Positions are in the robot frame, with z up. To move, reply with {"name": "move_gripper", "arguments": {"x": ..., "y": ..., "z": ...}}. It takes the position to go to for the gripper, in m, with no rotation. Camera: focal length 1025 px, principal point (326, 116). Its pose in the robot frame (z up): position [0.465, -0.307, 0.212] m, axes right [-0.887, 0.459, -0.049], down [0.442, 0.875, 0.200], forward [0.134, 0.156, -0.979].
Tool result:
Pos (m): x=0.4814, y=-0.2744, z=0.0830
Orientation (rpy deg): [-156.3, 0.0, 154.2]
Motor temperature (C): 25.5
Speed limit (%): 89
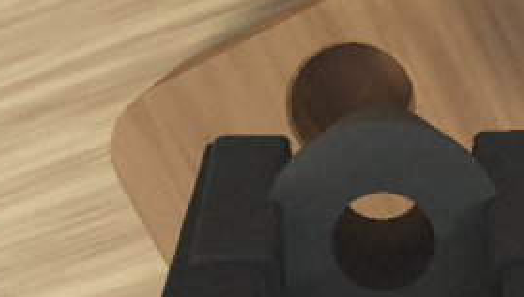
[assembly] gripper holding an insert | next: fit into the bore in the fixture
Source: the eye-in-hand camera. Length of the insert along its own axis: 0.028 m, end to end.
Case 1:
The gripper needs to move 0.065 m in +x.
{"name": "move_gripper", "arguments": {"x": 0.5464, "y": -0.2744, "z": 0.0830}}

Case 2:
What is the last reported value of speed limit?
89%
